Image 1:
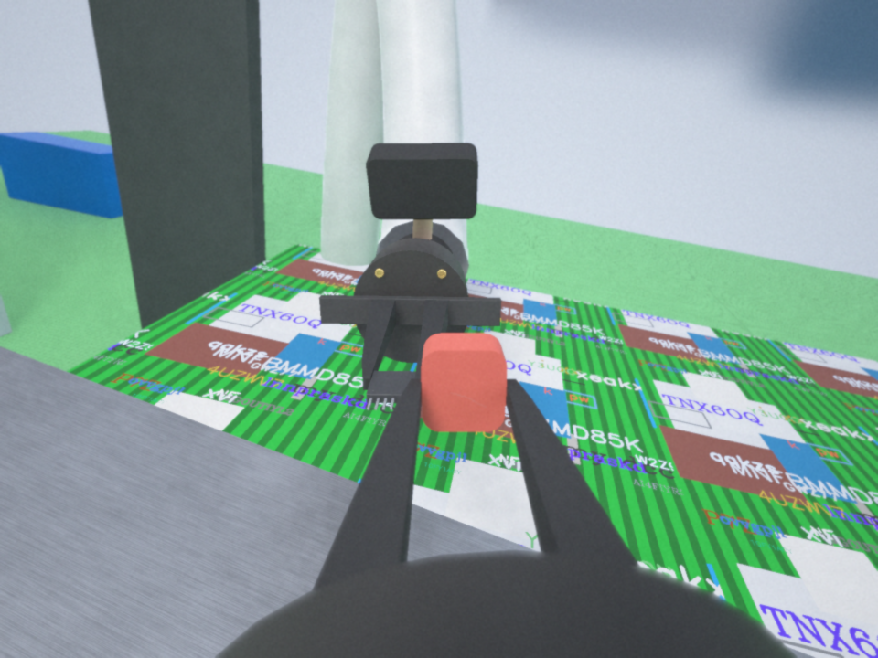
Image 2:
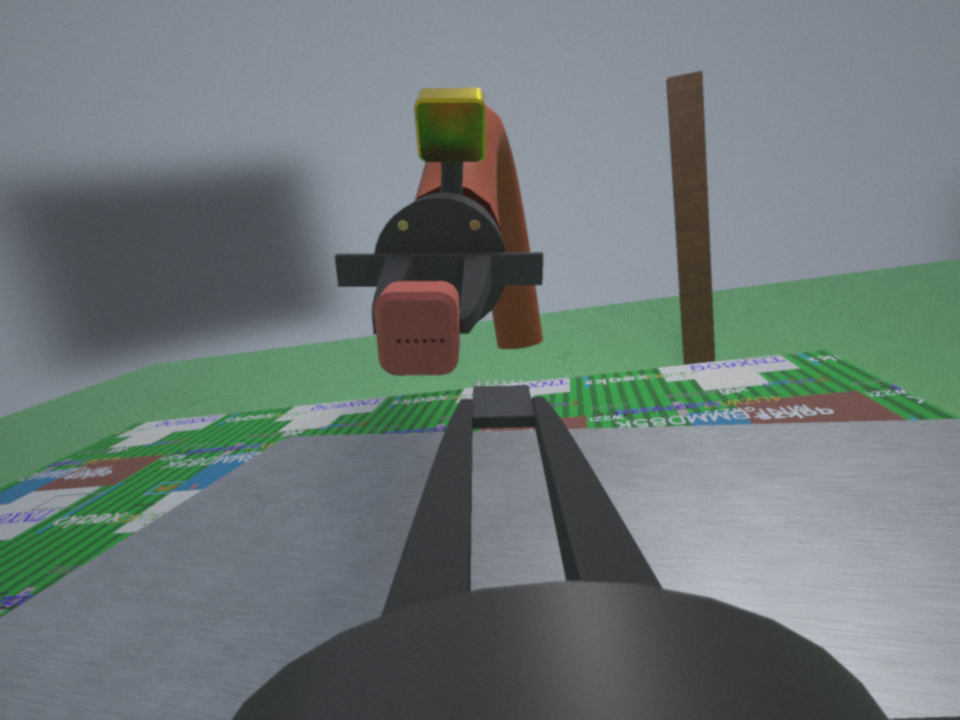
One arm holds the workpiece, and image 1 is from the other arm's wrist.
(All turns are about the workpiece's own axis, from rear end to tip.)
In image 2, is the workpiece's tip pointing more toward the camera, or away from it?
away
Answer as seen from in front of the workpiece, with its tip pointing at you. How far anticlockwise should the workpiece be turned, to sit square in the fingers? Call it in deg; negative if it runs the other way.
0
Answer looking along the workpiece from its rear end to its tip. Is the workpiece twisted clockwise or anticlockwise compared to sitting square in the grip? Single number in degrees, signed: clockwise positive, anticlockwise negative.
0
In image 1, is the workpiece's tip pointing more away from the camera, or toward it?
toward
